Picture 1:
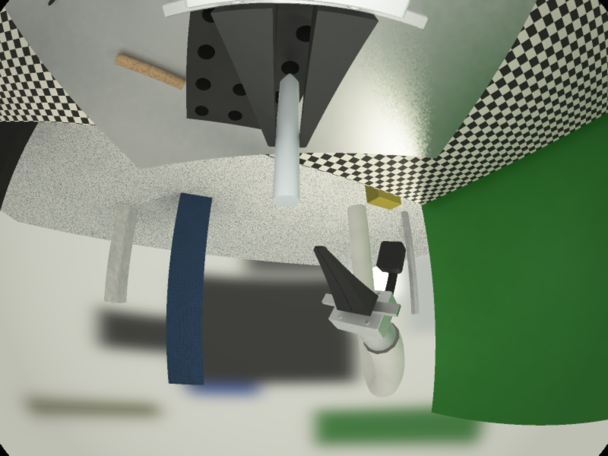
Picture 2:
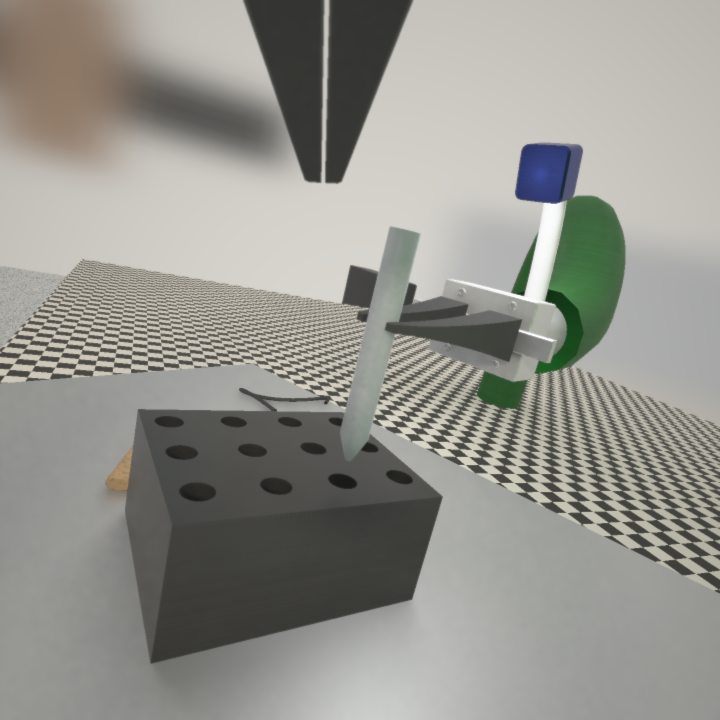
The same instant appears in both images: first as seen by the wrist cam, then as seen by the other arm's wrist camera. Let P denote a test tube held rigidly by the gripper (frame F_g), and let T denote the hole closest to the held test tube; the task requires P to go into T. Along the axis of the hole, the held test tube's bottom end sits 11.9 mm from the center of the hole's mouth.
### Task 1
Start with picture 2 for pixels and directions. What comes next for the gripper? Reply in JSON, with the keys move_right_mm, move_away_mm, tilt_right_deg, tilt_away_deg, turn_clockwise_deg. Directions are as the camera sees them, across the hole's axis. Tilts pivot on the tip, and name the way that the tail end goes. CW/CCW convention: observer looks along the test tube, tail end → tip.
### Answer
{"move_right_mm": -0.2, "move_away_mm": -0.3, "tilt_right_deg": 0, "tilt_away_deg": 0, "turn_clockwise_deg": 0}

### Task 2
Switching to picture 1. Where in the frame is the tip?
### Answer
x=289, y=75

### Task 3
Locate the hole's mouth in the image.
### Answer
x=290, y=68

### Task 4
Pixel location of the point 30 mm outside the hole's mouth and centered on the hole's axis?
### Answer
x=289, y=88

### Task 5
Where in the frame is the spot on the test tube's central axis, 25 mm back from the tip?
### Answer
x=289, y=93

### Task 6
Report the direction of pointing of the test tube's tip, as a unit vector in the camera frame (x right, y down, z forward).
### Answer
[-0.02, -0.95, 0.32]

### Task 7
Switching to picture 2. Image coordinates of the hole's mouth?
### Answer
x=342, y=481

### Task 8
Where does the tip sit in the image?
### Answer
x=348, y=459

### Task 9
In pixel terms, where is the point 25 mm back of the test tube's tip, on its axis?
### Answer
x=359, y=412

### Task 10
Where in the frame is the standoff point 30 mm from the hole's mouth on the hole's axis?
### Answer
x=356, y=425

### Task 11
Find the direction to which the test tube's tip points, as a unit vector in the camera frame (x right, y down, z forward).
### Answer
[-0.23, 0.95, 0.23]

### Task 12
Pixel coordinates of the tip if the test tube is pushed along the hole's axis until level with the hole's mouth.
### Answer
x=343, y=480

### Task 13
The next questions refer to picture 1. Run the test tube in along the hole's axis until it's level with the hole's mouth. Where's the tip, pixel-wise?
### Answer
x=290, y=67

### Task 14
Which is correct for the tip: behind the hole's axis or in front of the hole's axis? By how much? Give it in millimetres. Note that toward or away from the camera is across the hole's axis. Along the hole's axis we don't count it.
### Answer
0.3 mm in front
